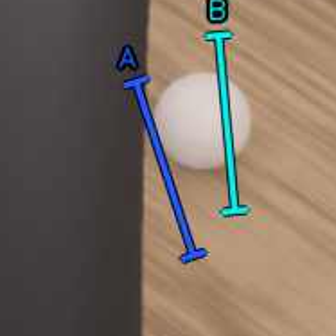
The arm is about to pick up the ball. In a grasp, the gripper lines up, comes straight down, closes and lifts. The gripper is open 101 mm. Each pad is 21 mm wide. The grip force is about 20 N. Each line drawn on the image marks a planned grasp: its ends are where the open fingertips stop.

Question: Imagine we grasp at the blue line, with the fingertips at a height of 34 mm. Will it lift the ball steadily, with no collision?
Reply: No
